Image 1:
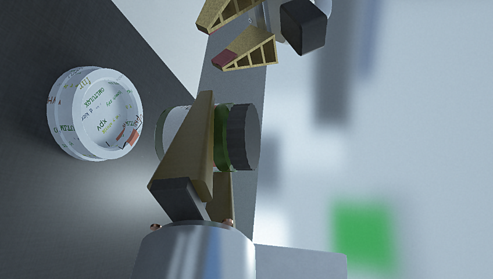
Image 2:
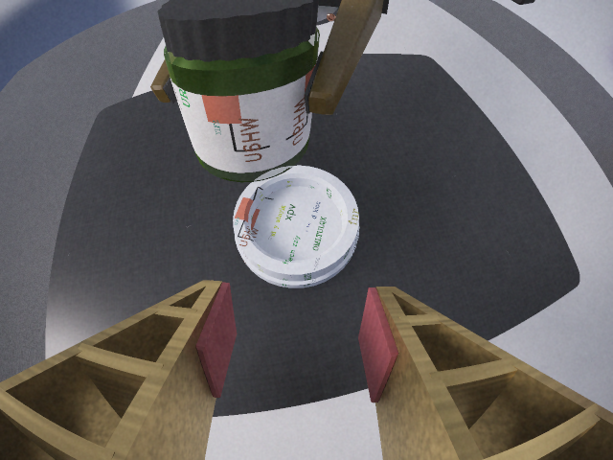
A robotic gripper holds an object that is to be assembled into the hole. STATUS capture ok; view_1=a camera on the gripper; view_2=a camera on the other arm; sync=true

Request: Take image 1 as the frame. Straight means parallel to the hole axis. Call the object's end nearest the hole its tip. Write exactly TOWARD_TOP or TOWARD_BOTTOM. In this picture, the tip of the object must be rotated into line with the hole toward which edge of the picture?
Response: TOWARD_TOP
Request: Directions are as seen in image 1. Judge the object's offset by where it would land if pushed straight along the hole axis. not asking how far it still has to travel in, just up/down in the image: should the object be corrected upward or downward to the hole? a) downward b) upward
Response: b
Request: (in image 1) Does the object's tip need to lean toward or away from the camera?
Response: It needs to lean toward the camera.
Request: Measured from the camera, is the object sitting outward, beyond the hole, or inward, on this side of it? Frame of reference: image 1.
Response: Outward
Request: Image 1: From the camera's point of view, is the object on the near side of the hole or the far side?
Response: The far side.
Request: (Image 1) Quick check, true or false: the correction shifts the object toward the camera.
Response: True
